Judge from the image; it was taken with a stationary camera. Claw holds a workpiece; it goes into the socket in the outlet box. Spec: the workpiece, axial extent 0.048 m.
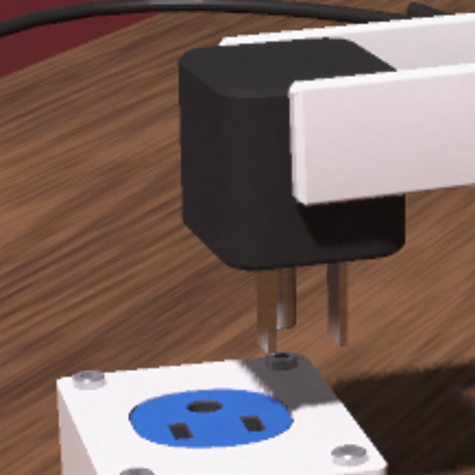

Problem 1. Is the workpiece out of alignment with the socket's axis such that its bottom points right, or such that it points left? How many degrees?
Left, 1°
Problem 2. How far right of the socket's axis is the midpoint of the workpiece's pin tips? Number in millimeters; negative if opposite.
15
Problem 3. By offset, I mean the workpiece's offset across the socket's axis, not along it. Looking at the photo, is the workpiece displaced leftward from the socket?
No
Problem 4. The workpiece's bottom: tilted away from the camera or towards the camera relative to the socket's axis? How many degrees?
Away, 1°
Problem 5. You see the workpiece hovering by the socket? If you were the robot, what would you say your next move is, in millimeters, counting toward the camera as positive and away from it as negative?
+2 mm
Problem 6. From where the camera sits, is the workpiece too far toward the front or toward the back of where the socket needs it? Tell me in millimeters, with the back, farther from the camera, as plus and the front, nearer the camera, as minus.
+2 mm
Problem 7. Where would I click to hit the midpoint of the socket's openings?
(210, 417)
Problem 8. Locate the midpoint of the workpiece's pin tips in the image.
(293, 336)
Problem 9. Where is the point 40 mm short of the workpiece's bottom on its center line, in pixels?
(290, 110)
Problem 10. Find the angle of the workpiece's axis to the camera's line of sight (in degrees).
71°
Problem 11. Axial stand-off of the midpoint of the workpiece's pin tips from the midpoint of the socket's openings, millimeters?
13 mm
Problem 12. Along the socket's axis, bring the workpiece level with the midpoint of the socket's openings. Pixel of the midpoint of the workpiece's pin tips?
(295, 409)
